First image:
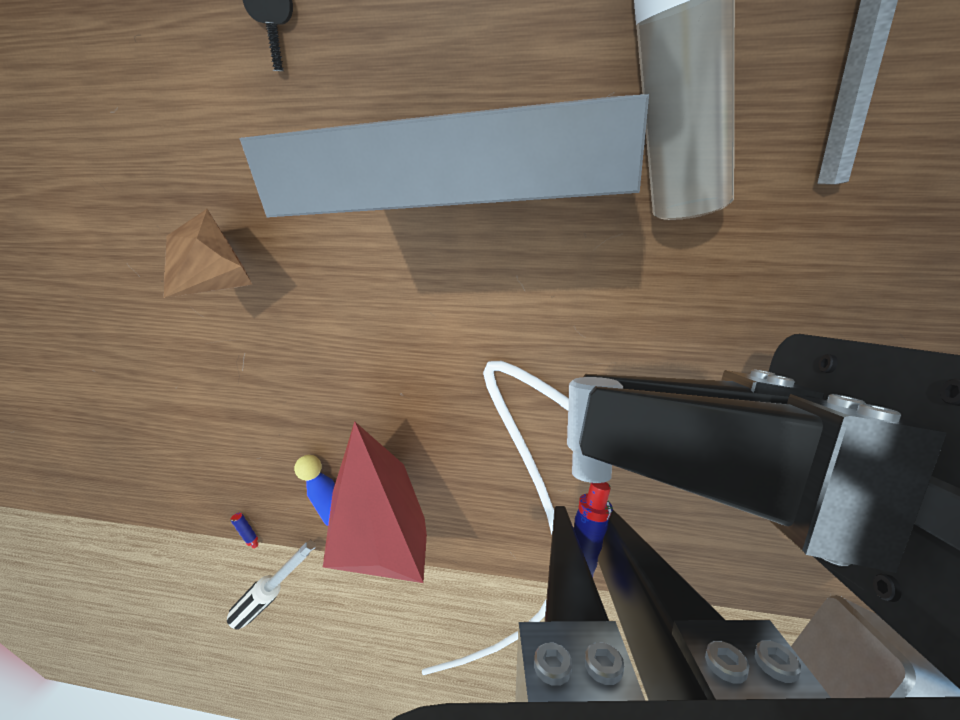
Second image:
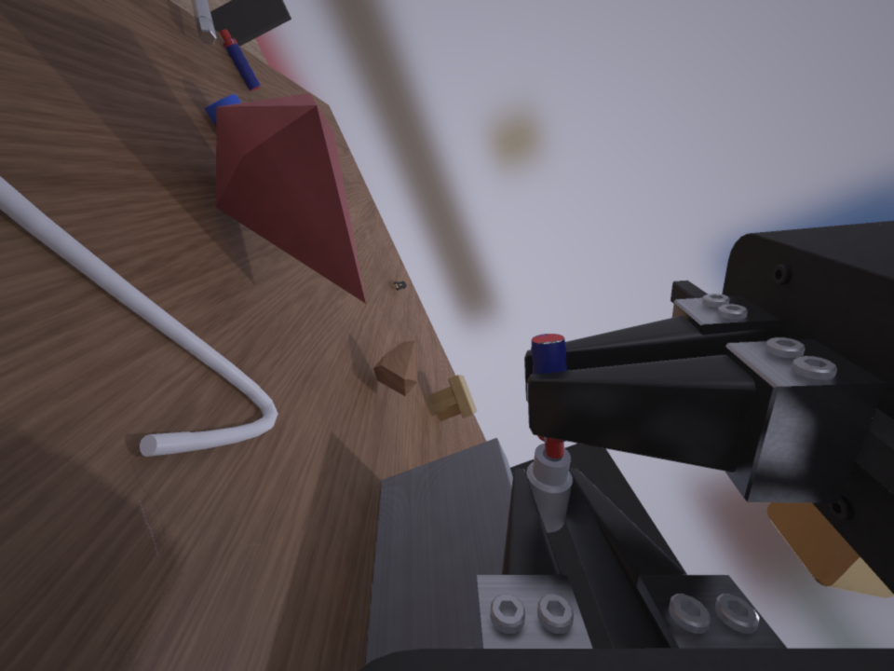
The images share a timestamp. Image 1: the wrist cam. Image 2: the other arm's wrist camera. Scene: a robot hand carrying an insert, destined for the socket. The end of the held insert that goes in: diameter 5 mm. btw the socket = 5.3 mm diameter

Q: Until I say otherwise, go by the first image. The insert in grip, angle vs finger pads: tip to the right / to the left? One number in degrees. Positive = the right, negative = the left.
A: 7
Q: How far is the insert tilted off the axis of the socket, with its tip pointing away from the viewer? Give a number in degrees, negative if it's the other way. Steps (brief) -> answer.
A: Tip at (600, 484)
20 mm back along its center line: (584, 548)
If it were straight, that would be at (597, 556)
The difference has a component of 4.9 px away from the viewer
At about 2.19 px/mm, that's 4.9 / 2.19 = 2.2 mm
Its back end leans asin(2.2 / 20) = 6° that way, so its tip points toward the viewer
So: -6
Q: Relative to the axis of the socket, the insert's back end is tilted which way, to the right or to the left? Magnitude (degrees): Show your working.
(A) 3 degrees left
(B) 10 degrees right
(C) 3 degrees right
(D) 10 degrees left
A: Tip at (600, 484)
20 mm back along its center line: (584, 548)
If it were straight, that would be at (597, 556)
The difference has a component of 13.5 px to the left
At about 3.96 px/mm, that's 13.5 / 3.96 = 3.4 mm
Its back end leans asin(3.4 / 20) = 10° that way, so its tip points to the right
So: D
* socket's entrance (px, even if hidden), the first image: (591, 474)
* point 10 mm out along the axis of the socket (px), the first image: (589, 511)
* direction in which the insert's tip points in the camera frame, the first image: [0.14, -0.94, -0.30]
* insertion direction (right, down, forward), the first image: [0.00, -0.99, -0.15]
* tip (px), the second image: (554, 453)
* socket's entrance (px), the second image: (552, 454)
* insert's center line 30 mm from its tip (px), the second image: (548, 347)
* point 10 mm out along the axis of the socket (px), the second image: (557, 425)
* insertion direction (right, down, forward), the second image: [-0.01, 0.90, 0.43]
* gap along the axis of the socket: 2.7 mm
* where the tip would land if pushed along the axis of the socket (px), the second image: (553, 461)
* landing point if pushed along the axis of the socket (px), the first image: (601, 474)
